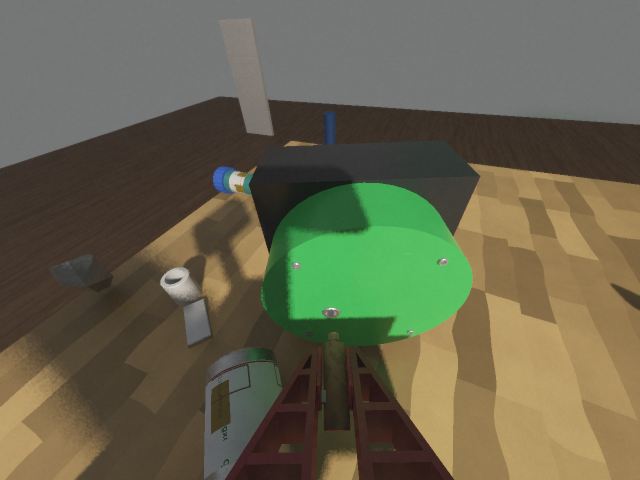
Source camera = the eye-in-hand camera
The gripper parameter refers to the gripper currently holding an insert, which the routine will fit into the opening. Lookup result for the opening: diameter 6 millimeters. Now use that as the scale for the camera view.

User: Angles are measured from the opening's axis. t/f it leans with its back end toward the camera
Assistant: false
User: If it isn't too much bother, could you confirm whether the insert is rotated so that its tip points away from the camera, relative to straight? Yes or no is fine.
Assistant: No
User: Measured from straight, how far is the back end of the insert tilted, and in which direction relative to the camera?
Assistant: 5.1°, away from the camera
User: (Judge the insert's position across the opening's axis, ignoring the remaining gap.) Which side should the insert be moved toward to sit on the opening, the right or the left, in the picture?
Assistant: left
